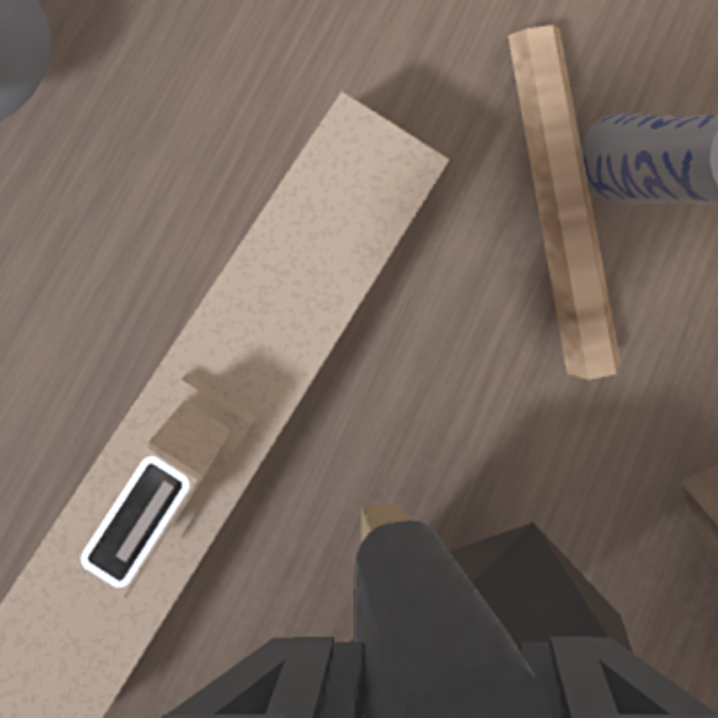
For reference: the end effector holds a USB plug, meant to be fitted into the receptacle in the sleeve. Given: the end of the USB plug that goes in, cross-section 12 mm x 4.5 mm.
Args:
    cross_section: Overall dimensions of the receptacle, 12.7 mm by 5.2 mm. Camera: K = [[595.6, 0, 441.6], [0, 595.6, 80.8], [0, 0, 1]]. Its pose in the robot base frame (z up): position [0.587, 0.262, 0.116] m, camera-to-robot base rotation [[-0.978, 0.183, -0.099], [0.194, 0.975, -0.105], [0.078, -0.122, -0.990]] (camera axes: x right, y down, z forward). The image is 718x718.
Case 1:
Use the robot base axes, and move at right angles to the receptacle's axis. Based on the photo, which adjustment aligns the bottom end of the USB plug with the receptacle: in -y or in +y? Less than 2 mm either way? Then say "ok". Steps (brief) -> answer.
Move right ≈ -28.5 mm, along [-0.86, 0.51, 0.00]
Move away from the camera ≈ 7.4 mm, along [0.51, 0.86, 0.00]
y: -28.5 × 0.51 + 7.4 × 0.86 = -8.2 mm
Final answer: -y

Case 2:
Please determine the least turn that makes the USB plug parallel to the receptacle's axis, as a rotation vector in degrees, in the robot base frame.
[-13, 12, 0]

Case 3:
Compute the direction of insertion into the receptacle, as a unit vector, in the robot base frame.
[0.00, 0.00, -1.00]

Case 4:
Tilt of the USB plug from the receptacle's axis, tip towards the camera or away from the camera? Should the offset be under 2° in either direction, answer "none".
away

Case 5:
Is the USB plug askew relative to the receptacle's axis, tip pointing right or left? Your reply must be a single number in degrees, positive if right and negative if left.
-4

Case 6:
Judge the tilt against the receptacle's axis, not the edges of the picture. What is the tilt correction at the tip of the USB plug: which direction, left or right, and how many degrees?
Right, 4°

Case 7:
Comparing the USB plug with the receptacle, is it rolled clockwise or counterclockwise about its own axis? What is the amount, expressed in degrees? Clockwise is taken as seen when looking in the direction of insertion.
33° counterclockwise

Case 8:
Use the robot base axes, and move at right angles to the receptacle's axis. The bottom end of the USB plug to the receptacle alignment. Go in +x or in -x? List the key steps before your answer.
Move right ≈ -28.5 mm, along [-0.86, 0.51, 0.00]
Move away from the camera ≈ 7.4 mm, along [0.51, 0.86, 0.00]
x: -28.5 × -0.86 + 7.4 × 0.51 = 28.3 mm
Final answer: +x
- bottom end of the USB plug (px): x=381, y=567
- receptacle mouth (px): x=135, y=521
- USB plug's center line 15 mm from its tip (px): x=404, y=628
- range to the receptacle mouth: 9.6 cm
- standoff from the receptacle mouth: 6.5 mm
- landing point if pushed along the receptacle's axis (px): x=382, y=531
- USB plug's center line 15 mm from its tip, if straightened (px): x=377, y=686
